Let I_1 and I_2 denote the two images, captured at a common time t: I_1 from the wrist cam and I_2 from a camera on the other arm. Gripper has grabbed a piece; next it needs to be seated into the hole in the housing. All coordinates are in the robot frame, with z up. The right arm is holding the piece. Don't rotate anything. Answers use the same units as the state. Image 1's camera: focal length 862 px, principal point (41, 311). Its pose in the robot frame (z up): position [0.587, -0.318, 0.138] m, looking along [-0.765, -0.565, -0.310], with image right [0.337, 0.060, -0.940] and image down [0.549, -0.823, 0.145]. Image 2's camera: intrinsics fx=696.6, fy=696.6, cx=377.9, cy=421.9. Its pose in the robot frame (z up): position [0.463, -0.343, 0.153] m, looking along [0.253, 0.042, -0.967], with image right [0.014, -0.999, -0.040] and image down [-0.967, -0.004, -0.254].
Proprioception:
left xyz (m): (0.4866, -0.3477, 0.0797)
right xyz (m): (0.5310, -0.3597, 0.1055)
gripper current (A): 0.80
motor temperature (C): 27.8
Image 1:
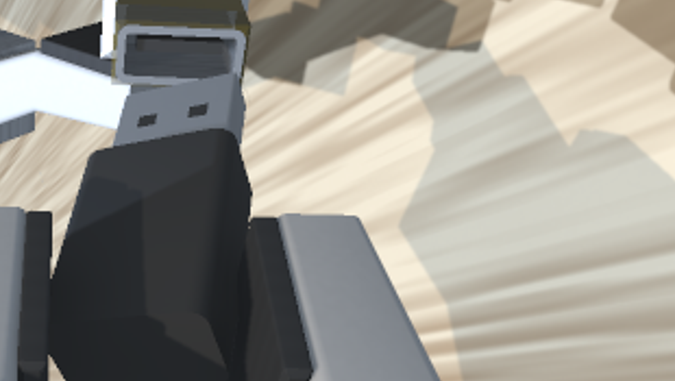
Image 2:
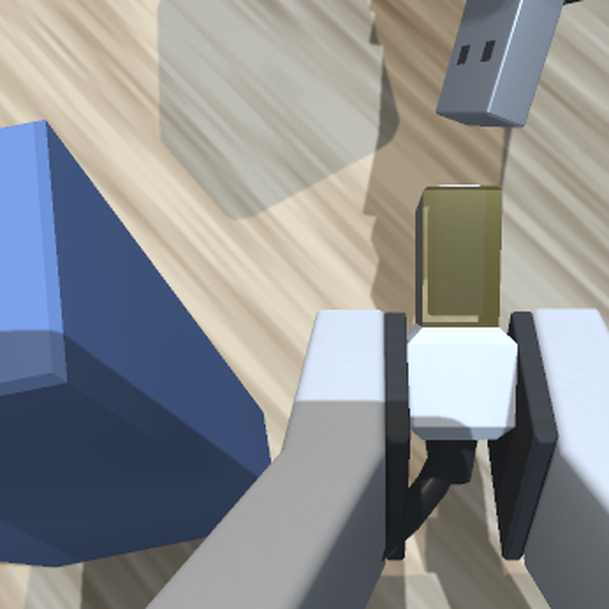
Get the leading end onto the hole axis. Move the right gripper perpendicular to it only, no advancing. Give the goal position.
(0.5307, -0.3576, 0.1061)
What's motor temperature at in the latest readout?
27.8 C
